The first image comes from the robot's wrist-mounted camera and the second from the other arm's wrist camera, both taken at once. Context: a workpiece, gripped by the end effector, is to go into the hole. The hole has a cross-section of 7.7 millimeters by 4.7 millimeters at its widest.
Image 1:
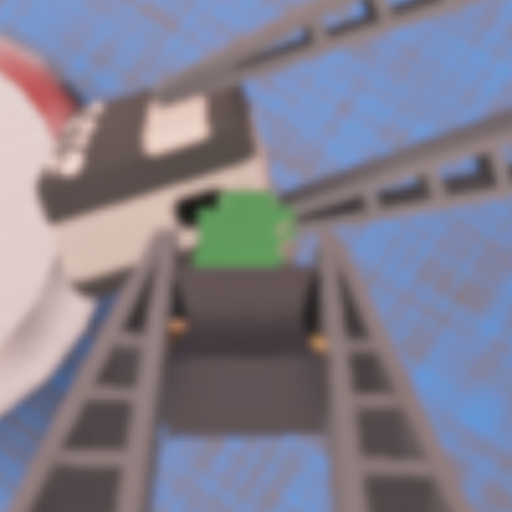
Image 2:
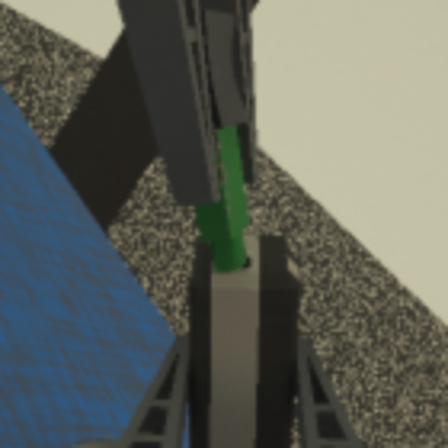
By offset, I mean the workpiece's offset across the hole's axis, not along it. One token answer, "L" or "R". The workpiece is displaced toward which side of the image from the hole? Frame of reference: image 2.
L
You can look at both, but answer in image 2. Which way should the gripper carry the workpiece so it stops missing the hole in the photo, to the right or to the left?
It should carry it to the right.
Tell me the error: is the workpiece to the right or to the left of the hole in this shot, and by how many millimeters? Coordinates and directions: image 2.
To the left, 1 millimeter
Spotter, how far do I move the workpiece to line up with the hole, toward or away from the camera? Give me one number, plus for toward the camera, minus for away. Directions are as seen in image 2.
-6 mm
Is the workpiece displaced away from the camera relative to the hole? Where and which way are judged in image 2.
No
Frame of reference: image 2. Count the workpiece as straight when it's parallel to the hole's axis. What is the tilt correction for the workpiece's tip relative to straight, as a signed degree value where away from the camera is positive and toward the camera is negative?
+6°
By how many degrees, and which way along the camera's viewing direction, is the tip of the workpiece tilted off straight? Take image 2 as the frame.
6° toward the camera
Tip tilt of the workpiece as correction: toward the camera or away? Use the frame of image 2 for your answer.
As correction, the tip should be tilted 6° away from the camera.
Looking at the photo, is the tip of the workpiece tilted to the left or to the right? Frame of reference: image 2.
To the right.
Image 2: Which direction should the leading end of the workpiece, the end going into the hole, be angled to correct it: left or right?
left
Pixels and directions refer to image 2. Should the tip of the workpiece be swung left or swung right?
It should be swung left.
